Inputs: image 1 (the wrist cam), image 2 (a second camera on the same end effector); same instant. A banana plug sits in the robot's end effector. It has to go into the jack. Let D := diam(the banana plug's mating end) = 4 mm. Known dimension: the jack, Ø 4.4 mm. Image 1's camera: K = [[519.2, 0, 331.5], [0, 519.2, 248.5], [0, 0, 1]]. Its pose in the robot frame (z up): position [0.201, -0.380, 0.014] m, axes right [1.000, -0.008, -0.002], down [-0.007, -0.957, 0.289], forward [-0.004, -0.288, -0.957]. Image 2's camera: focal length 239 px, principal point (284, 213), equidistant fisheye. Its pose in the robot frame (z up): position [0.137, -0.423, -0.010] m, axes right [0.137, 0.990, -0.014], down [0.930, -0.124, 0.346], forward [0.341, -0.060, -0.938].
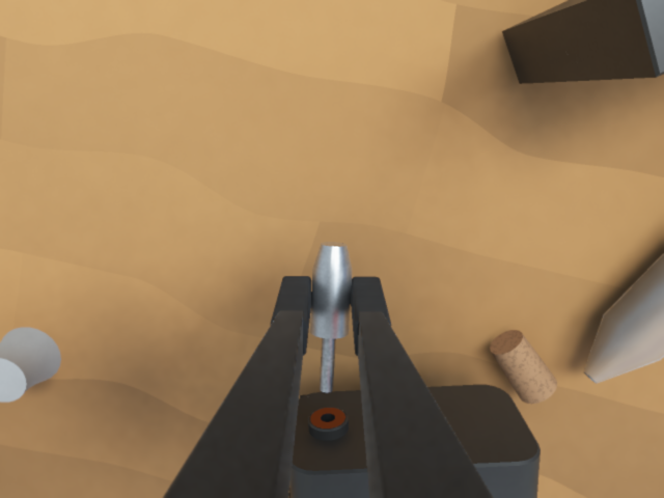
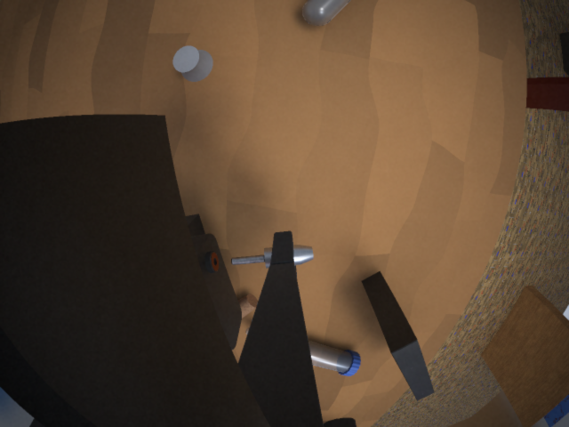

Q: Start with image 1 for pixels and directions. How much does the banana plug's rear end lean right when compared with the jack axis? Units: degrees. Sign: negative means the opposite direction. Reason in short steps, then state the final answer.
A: Leading end at (326, 391)
30 mm back along its center line: (331, 290)
If it were straight, that would be at (319, 293)
The difference has a component of 12.3 px right
At about 3.66 px/mm, that's 12.3 / 3.66 = 3.4 mm
Its rear end leans asin(3.4 / 30) = 7° that way, so its leading end points left
So: 7
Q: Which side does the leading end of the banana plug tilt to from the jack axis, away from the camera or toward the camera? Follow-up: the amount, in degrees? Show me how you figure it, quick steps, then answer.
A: Leading end at (326, 391)
30 mm back along its center line: (331, 290)
If it were straight, that would be at (319, 293)
The difference has a component of 3.7 px away from the camera
At about 1.34 px/mm, that's 3.7 / 1.34 = 2.8 mm
Its rear end leans asin(2.8 / 30) = 5° that way, so its leading end points toward the camera
So: toward, 5 degrees
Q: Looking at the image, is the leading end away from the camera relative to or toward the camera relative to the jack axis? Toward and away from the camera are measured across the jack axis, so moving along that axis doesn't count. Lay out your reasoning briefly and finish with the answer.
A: Image 1: leading end at (326, 391), jack at (327, 417)
Image 2: leading end at (231, 261), jack at (215, 261)
Let g be the gap along the axis, d the offset away from image 1's camera, and s the offset to the right in image 1
s ≈ 0.0 mm
In image 1 it looks 7.3 mm out along the axis: 0.82 g + 0.57 d = 7.3
In image 2 it looks 1.0 mm across the axis (down is positive): -0.53 d + 0.85 s = 1.0
Solving: g = 10.2 mm, d = -1.9 mm
So: toward
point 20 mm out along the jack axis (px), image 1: (323, 357)
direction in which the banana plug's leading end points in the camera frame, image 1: [-0.05, 0.98, 0.19]
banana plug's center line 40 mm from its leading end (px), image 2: (306, 253)
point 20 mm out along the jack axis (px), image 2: (249, 257)
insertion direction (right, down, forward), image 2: [-0.98, 0.17, 0.08]
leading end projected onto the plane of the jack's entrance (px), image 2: (214, 263)
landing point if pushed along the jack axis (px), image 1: (328, 421)
